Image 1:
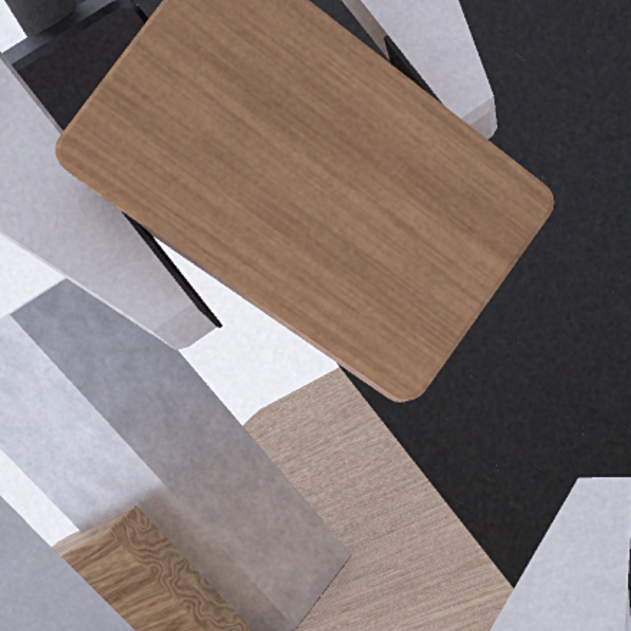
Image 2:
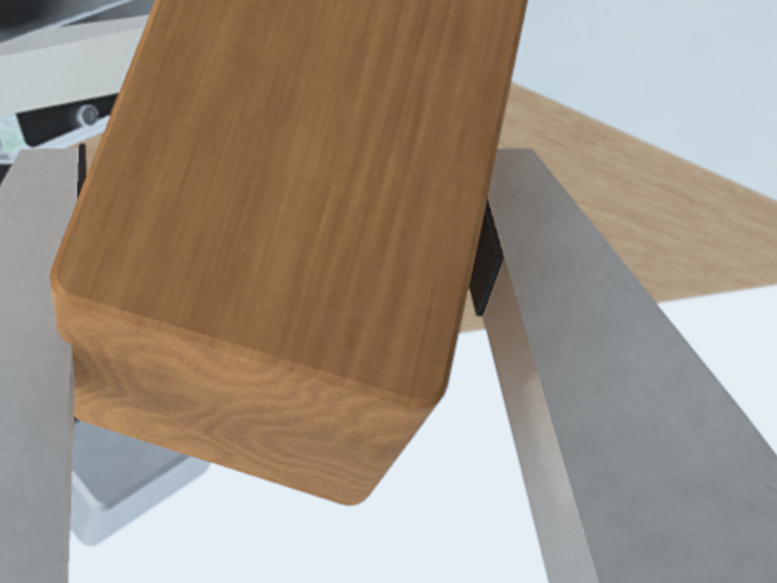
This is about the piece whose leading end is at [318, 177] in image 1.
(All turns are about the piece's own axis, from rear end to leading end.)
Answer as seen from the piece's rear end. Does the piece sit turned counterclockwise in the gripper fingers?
No

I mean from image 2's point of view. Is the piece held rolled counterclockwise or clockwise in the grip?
Clockwise

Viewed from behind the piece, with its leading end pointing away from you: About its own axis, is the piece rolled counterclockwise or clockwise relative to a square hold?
Clockwise

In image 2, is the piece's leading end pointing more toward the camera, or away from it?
Away
